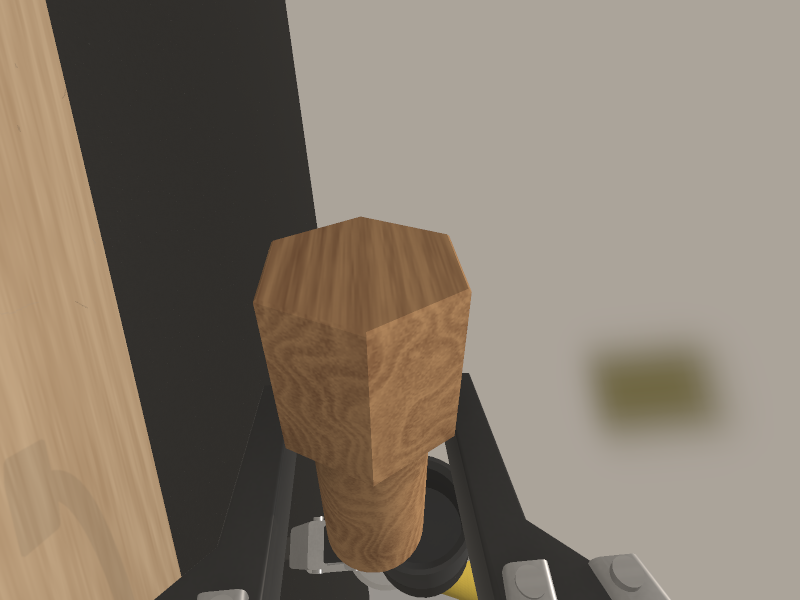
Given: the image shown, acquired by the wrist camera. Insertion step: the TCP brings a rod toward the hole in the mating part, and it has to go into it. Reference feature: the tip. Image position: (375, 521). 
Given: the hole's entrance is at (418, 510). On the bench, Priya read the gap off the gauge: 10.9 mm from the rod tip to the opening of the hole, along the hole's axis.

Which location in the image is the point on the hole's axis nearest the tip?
(416, 498)

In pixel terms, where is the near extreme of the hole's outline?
(431, 559)

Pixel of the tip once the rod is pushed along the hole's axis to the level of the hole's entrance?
(379, 531)

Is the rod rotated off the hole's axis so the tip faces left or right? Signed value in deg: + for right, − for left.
-7

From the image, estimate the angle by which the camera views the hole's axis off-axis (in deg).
17 degrees

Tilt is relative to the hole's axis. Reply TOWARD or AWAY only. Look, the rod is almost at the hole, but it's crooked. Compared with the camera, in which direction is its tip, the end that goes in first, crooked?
TOWARD

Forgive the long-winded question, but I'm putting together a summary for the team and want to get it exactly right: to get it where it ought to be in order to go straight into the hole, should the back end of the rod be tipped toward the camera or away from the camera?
Toward

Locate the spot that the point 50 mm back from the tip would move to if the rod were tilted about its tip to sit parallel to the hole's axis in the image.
(348, 449)

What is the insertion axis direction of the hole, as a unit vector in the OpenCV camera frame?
[0.07, 0.67, 0.74]

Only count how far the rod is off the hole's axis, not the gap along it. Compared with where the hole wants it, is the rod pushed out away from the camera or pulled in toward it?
Pulled in

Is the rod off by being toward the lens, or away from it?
Toward the lens, 2.8 mm.
